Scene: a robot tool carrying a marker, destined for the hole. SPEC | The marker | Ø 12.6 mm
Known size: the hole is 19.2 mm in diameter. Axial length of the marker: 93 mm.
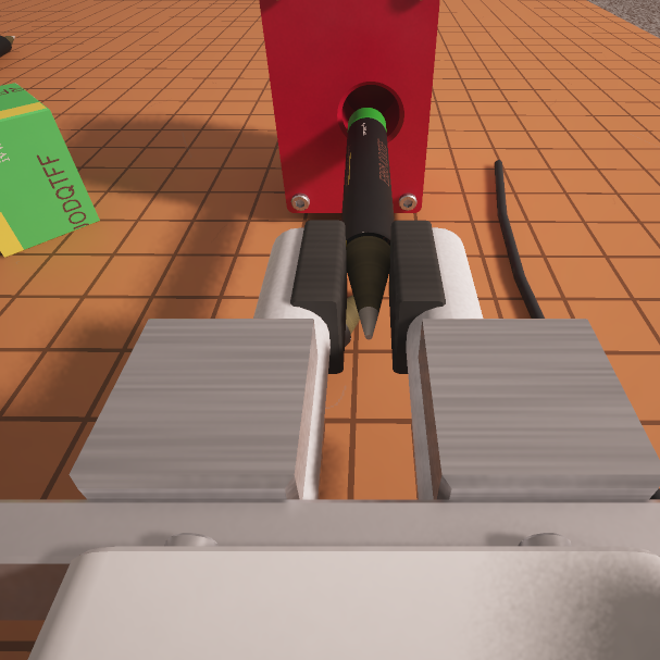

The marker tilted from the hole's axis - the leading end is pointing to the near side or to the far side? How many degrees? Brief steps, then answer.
If it were straight, the marker would be seen about 22° from end-on
It's seen about 23° from end-on
Its tail end leans 23 - 22 = 1° to the far side, so its leading end points to the near side
Answer: 1° to the near side
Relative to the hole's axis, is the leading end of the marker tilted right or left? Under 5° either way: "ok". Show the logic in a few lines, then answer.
Leading end at x=366, y=125
50 mm back along its center line: x=367, y=205
If it were straight, that would be at x=366, y=205
The difference has a component of 0.8 px right
At about 4.02 px/mm, that's 0.8 / 4.02 = 0.2 mm
Its tail end leans asin(0.2 / 50) = 0° that way
Answer: ok
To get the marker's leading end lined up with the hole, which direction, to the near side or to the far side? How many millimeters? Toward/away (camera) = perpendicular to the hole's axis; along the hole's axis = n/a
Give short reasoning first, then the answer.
Leading end at x=366, y=125, hole at x=370, y=116
Gap along the axis ≈ 0.2 mm
Pushed straight in, it lands at x=366, y=124
Its miss has a component of 8.7 px to the far side
Scale that way ≈ 2.96 px/mm
Offset = 8.7 / 2.96 = 2.9 mm
Answer: 2.9 mm to the near side
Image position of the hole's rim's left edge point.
x=341, y=116
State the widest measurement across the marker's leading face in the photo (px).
32
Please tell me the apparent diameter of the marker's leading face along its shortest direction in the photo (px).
30
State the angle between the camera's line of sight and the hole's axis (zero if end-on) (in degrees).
21
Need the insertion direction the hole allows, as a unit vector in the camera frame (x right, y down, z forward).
[0.00, -0.64, 0.77]
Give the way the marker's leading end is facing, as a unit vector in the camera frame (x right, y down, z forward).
[-0.01, -0.65, 0.76]
